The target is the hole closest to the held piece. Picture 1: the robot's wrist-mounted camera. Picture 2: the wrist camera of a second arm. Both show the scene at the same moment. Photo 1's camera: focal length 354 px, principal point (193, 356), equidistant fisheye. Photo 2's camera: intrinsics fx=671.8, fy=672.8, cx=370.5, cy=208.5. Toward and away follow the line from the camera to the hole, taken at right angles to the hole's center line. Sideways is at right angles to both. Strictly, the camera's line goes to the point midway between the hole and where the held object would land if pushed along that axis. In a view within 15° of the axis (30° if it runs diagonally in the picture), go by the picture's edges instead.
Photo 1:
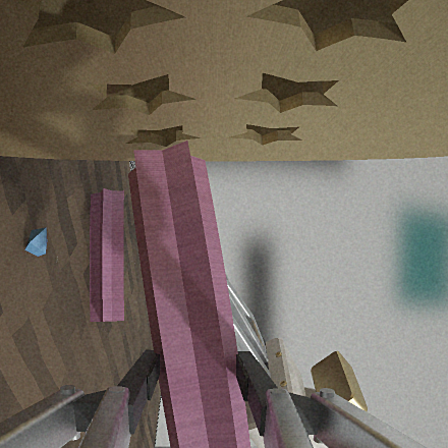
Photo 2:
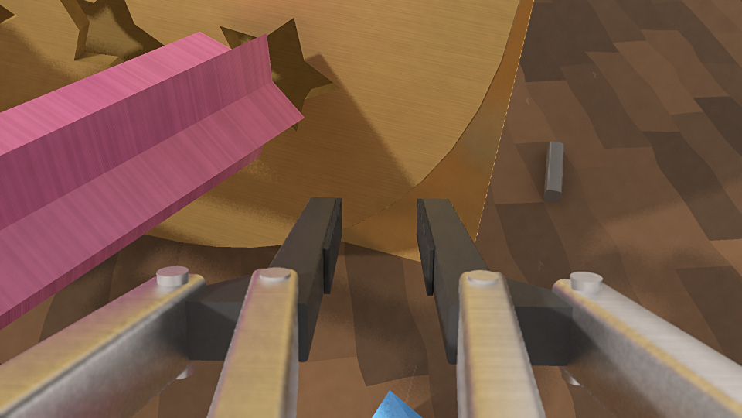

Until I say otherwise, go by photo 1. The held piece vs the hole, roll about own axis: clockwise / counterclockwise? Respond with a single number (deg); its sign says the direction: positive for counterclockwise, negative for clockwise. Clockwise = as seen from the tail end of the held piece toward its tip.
-2.1

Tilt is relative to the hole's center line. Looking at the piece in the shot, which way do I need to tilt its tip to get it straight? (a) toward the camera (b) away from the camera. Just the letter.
a

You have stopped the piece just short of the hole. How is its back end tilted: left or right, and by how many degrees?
Right, 6.2°

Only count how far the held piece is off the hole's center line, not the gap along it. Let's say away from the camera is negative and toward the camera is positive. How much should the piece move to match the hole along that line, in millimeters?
-3.3 mm

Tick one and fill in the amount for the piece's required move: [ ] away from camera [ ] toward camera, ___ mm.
Away from camera, 3.3 mm

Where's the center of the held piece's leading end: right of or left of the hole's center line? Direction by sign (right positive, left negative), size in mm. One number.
1.5
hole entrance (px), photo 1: (160, 136)
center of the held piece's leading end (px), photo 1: (164, 160)
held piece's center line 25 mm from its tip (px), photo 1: (172, 210)
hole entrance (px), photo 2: (275, 73)
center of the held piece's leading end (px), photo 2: (245, 90)
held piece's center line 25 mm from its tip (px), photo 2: (177, 127)
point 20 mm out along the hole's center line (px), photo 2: (245, 114)
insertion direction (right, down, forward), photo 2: [0.29, -0.66, 0.70]
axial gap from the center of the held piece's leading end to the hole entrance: 12.9 mm
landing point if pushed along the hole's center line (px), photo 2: (264, 65)
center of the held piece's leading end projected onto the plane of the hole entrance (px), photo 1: (164, 134)
